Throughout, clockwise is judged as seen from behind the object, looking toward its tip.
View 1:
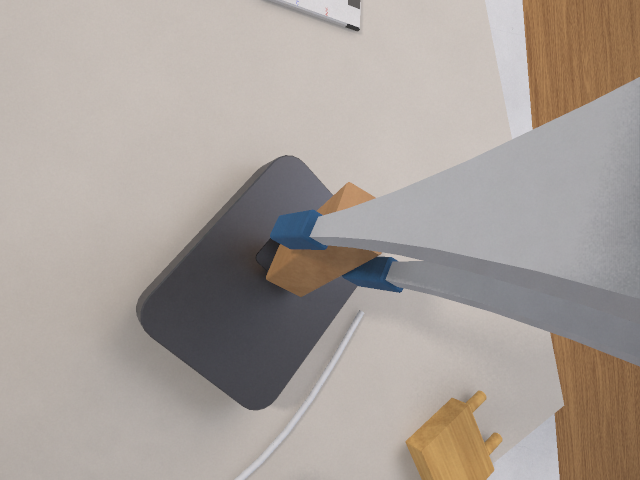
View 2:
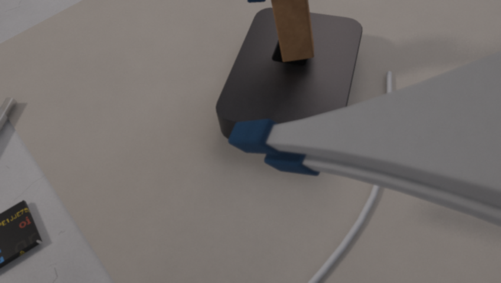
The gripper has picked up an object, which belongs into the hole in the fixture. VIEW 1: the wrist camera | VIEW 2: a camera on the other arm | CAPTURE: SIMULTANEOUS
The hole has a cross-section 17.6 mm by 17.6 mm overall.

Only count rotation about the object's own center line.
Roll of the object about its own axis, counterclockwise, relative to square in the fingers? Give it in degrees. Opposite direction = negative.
-4
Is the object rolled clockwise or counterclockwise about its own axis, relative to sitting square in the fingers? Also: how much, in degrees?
4° clockwise
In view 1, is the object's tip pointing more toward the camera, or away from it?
Away
